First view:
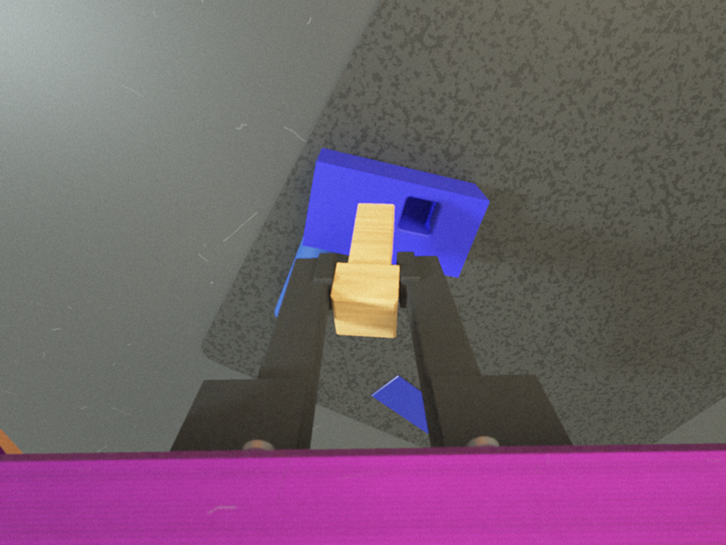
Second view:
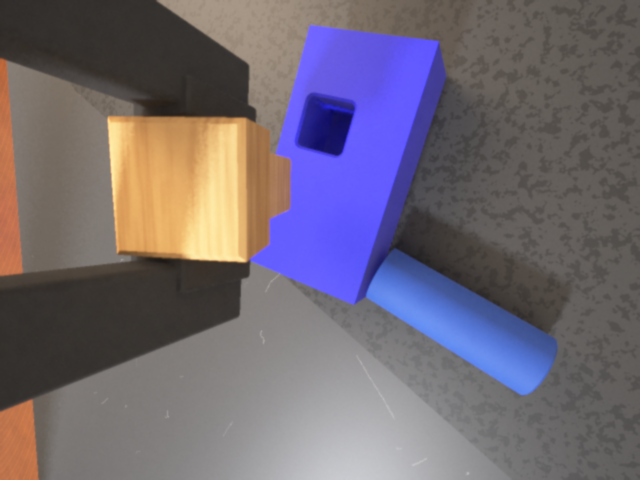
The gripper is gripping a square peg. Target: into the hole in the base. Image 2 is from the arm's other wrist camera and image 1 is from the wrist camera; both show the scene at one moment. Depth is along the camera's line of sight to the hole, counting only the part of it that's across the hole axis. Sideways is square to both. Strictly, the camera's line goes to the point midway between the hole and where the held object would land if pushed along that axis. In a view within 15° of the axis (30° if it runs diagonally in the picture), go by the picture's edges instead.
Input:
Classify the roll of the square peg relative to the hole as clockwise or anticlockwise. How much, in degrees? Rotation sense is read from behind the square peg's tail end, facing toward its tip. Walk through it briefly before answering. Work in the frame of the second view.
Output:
Across its tip, its midline runs from [265, 209] to [265, 157]
Matched to the hole, that would run from [259, 208] to [271, 158]
So it's rolled about 14° anticlockwise
Answer: 14° anticlockwise

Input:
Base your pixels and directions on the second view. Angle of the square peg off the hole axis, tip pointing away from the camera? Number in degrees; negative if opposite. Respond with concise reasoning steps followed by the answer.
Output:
Tip at [265, 183]
50 mm back along its center line: [185, 189]
If it were straight, that would be at [105, 155]
The difference has a component of 74.0 px nearer to the camera
At about 4.68 px/mm, that's 74.0 / 4.68 = 15.8 mm
Its tail end leans asin(15.8 / 50) = 18° that way, so its tip points further from the camera
Answer: 18

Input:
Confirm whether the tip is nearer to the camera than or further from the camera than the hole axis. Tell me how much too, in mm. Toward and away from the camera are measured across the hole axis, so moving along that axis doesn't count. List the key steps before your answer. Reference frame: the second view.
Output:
The second view: tip at [265, 183], hole at [324, 124]
The first view: tip at [376, 218], hole at [419, 216]
Let g be the gap along the axis, d the offset away from the second view's camera, and s the offset downward in the second view
s ≈ 23.2 mm
In the second view it looks 6.3 mm out along the axis: 0.45 g + 0.87 d - 0.18 s = 6.3
In the first view it looks -5.7 mm out along the axis: 0.39 g - 0.71 d - 0.58 s = -5.7
Solving: g = 21.5 mm, d = 0.9 mm
Answer: 0.9 mm further

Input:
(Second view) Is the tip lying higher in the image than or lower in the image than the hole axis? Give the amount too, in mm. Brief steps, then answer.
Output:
Tip at [265, 183], hole at [324, 124]
Gap along the axis ≈ 21.5 mm
Pushed straight in, it lands at [298, 189]
Its miss has a component of 69.9 px toward the bottom of the picture
Scale that way ≈ 3.01 px/mm
Offset = 69.9 / 3.01 = 23.2 mm
Answer: 23.2 mm lower
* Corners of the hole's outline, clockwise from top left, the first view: [407, 196], [442, 204], [430, 236], [397, 229]
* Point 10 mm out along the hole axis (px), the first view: [422, 225]
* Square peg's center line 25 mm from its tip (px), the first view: [371, 259]
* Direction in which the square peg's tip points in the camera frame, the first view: [0.10, -0.73, 0.67]
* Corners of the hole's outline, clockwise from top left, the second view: [309, 93], [356, 103], [340, 156], [295, 144]
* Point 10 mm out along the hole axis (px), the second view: [312, 117]
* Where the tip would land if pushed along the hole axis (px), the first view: [374, 201]
